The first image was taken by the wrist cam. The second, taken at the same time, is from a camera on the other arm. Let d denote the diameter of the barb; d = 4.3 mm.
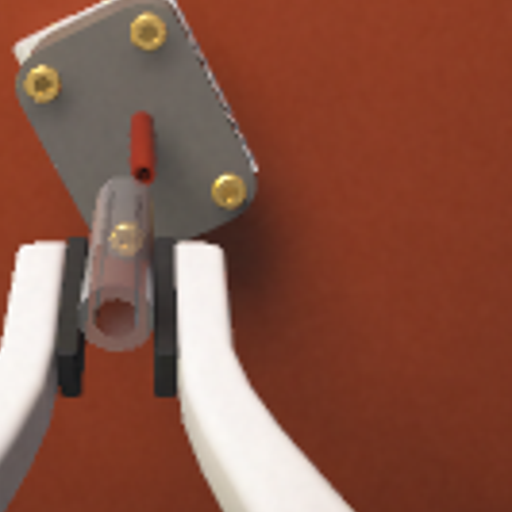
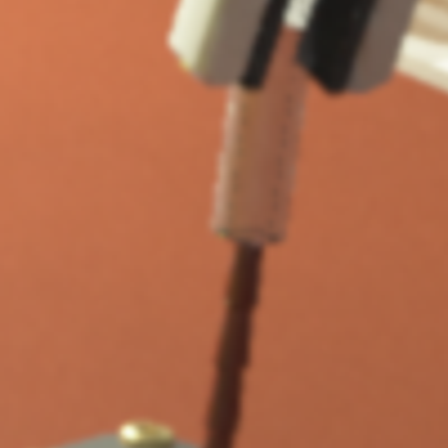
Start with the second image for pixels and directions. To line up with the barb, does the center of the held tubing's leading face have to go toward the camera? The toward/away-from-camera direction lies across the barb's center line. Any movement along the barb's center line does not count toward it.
No

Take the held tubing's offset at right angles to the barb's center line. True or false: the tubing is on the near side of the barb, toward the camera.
True

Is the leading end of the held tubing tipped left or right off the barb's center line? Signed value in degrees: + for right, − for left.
1
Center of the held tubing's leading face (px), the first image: [125, 202]
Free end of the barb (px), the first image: [143, 175]
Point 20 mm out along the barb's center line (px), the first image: [145, 226]
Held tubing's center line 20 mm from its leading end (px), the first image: [120, 258]
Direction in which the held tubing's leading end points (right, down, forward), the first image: [0.00, -0.24, 0.97]
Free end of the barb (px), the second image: [249, 241]
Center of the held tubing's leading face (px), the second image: [248, 236]
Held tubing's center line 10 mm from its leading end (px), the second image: [261, 145]
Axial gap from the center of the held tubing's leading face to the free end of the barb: 1.5 mm
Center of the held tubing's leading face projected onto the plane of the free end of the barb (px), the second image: [246, 249]
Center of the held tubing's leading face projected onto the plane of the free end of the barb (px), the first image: [125, 198]
